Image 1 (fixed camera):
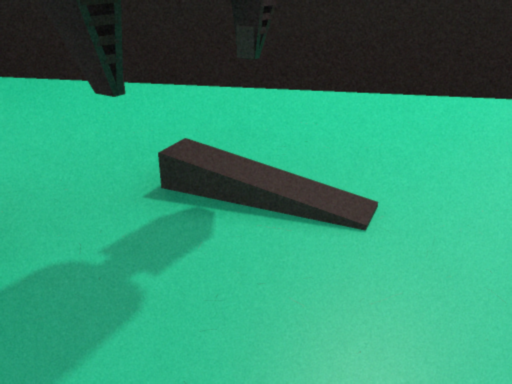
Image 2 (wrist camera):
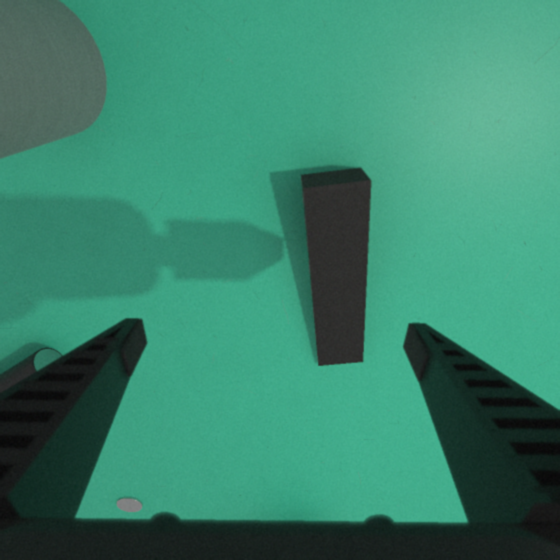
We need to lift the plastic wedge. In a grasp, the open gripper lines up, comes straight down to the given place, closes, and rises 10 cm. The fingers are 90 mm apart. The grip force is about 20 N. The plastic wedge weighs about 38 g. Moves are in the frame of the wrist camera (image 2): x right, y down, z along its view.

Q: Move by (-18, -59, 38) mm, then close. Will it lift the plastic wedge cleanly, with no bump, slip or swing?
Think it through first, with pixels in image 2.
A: Open fingertips: (137, 187) and (336, 191)
Their height above the table: 9 mm
Way in: a finger hits the plastic wedge at (342, 188).
Answer: No.
